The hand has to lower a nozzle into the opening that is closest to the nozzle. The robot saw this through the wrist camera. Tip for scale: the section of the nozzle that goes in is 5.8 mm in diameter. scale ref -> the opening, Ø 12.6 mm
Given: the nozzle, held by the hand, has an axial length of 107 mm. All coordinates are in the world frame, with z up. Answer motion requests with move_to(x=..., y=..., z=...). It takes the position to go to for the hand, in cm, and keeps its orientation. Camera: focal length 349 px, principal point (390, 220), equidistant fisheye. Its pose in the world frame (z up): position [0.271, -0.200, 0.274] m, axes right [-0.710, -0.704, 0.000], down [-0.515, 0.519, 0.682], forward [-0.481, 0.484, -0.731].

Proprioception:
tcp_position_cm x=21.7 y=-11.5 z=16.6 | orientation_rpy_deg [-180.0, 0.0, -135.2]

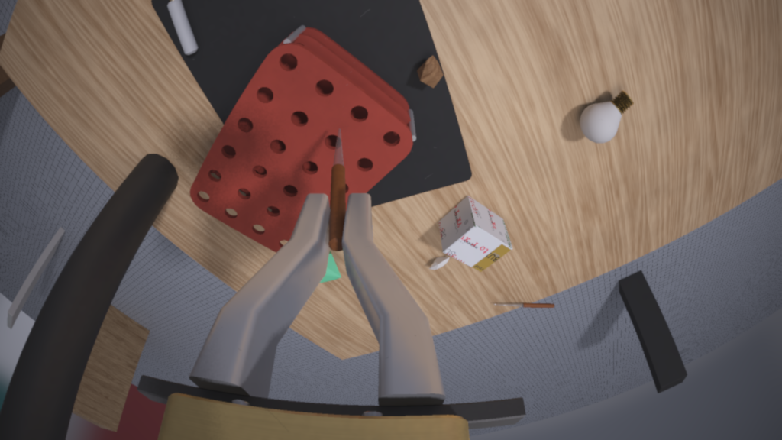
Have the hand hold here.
move_to(x=21.7, y=-11.5, z=16.6)
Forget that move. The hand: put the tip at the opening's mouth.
move_to(x=20.8, y=-12.1, z=14.1)
